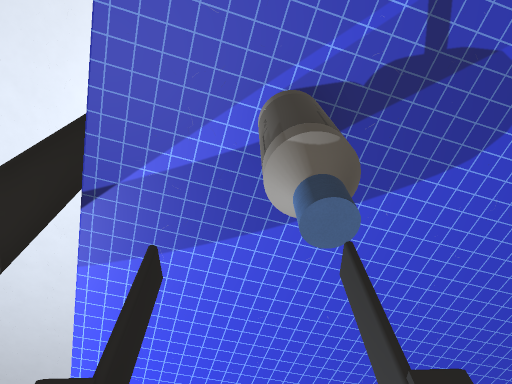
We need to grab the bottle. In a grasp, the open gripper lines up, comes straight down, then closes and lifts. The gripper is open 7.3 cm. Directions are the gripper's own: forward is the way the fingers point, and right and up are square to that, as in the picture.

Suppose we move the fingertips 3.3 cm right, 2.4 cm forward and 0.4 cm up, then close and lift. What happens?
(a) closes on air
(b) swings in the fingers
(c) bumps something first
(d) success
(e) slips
d

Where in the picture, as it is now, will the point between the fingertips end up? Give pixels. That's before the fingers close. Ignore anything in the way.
[321, 218]

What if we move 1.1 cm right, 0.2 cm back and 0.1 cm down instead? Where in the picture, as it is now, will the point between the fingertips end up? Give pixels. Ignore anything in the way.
[278, 265]

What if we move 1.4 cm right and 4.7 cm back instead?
[304, 370]

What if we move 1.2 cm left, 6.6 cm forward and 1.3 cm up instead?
[228, 166]

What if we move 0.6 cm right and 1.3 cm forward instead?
[263, 240]

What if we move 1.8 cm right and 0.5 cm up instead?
[296, 250]

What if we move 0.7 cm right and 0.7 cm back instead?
[270, 270]

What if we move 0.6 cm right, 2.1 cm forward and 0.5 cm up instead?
[263, 220]

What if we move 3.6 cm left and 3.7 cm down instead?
[172, 324]
